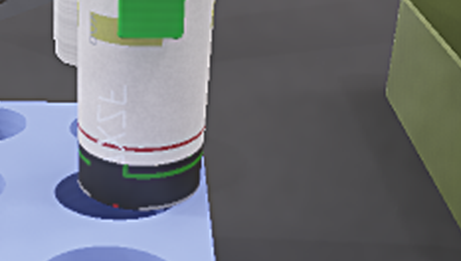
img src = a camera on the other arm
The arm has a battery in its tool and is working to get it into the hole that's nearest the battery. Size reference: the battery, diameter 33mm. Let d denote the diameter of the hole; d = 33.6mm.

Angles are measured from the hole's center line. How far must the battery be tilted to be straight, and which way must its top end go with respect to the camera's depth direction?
5 degrees, top end away from the camera
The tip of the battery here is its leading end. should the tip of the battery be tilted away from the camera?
no
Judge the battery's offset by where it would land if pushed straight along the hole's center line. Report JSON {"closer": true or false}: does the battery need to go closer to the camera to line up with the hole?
{"closer": true}
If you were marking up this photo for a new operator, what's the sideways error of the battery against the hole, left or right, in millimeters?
Right, 6 mm
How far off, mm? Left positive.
-6 mm
